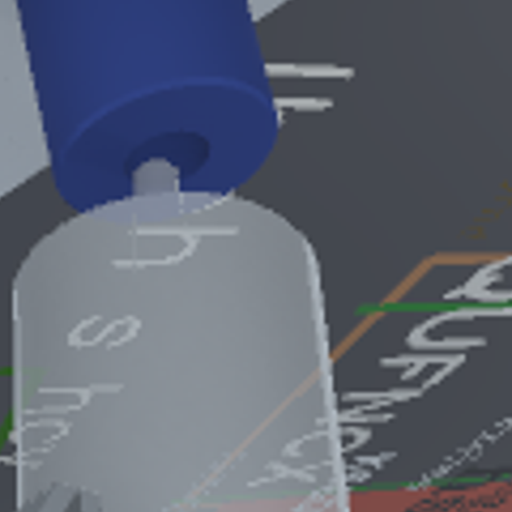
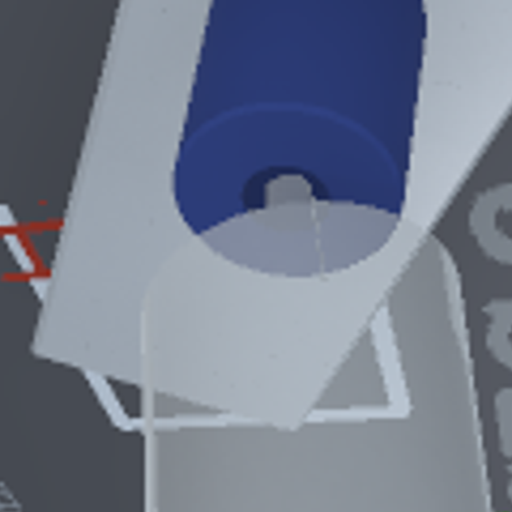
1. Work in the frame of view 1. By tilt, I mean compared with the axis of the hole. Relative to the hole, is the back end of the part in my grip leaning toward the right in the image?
No

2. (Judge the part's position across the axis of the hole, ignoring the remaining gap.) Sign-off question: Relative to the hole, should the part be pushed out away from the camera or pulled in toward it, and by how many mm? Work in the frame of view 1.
In toward the camera, 0.9 mm

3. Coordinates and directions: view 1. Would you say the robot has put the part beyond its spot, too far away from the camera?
Yes

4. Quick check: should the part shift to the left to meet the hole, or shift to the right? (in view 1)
It should shift to the right.

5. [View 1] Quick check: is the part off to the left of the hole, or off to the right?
It's off to the left.

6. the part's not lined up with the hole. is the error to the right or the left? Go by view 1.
to the left

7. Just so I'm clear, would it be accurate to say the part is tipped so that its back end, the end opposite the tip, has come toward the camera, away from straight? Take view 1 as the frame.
Yes

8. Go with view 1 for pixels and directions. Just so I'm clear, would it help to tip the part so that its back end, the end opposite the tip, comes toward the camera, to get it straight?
No
